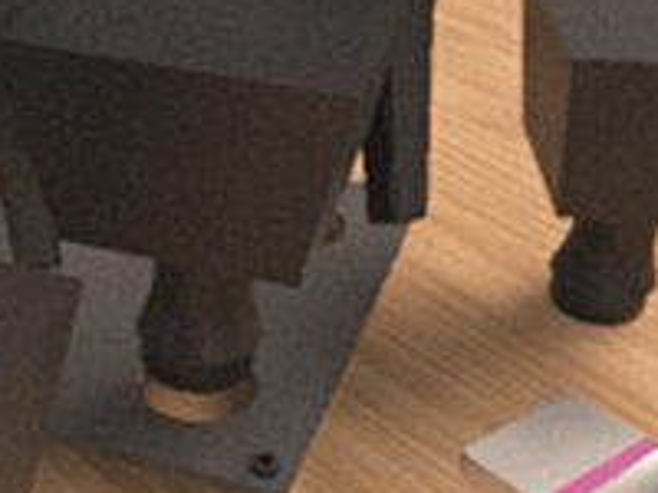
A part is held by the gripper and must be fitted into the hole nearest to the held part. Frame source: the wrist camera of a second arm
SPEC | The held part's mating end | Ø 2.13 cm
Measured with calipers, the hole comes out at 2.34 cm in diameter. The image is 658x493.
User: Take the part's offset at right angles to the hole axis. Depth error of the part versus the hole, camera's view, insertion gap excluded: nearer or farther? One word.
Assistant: nearer
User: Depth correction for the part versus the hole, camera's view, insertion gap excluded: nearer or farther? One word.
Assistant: farther
